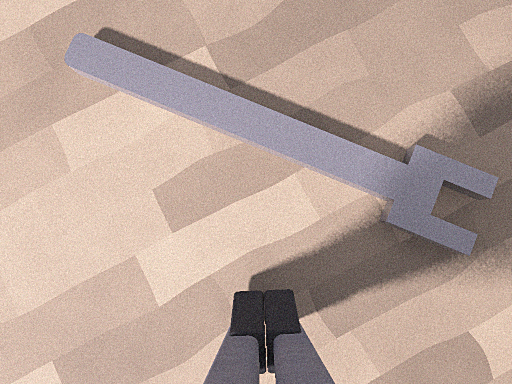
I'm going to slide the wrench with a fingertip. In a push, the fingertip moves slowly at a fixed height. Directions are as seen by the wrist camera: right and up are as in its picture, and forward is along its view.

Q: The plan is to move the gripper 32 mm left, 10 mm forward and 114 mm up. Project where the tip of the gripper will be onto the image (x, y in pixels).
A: [182, 11]

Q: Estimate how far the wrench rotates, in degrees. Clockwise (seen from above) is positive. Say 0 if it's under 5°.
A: 26
